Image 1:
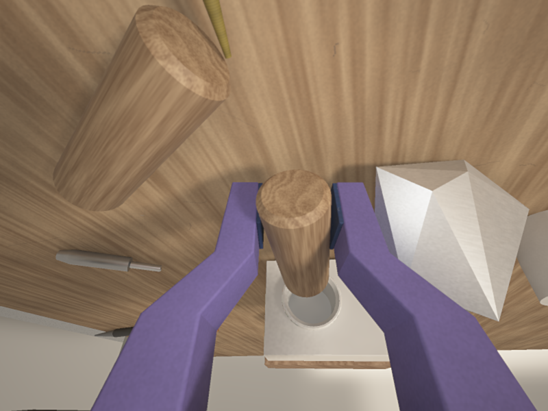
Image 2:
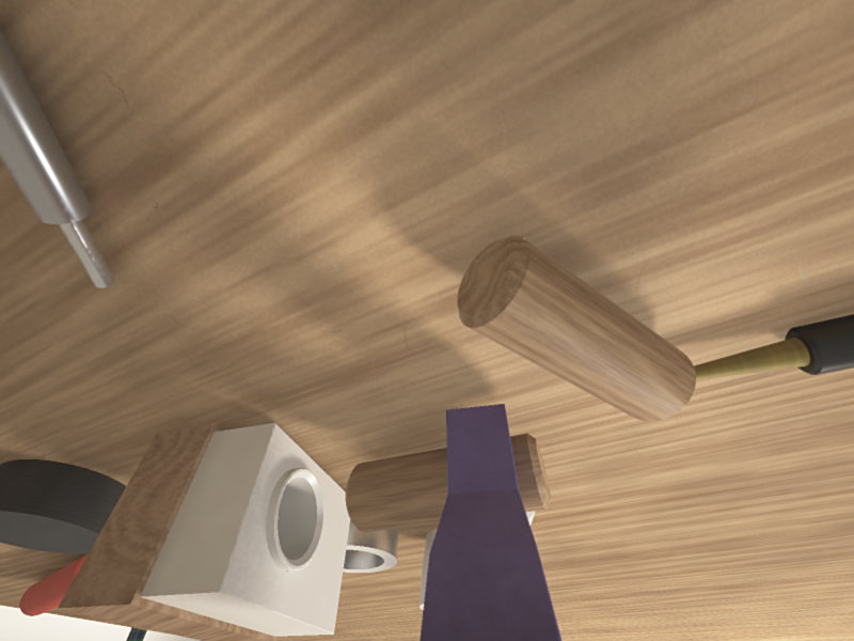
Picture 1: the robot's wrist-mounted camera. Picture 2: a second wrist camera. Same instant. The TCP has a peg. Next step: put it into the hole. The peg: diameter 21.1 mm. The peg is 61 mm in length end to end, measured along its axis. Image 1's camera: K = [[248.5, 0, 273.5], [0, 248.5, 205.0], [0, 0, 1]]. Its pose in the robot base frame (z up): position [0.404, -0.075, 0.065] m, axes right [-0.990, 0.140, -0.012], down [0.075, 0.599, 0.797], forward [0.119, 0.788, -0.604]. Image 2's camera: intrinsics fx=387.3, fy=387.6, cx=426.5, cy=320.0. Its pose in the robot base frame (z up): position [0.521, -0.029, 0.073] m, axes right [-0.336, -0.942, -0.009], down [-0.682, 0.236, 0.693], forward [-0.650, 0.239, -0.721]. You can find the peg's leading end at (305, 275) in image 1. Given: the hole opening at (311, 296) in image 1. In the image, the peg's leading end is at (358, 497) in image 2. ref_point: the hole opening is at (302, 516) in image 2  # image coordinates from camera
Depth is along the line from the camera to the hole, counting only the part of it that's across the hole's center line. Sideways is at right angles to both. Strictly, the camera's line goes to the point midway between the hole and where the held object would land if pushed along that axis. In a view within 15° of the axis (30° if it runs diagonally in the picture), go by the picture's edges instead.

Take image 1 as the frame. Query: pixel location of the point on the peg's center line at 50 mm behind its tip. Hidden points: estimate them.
(295, 214)
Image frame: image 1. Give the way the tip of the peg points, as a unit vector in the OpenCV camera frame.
[0.16, 0.60, 0.78]
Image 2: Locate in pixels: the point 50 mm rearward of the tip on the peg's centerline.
(507, 474)
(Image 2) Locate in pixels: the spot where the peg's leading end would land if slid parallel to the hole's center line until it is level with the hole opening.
(300, 503)
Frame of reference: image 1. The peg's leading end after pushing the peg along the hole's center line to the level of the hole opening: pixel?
(304, 290)
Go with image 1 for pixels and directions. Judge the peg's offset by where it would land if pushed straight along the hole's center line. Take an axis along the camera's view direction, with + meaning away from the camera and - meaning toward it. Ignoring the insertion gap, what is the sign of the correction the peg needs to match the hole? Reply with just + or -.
-
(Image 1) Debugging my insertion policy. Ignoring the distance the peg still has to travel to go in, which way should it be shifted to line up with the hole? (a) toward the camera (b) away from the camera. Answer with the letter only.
a
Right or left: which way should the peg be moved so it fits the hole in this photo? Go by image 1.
right
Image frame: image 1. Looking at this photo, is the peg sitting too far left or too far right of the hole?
It's sitting too far left.
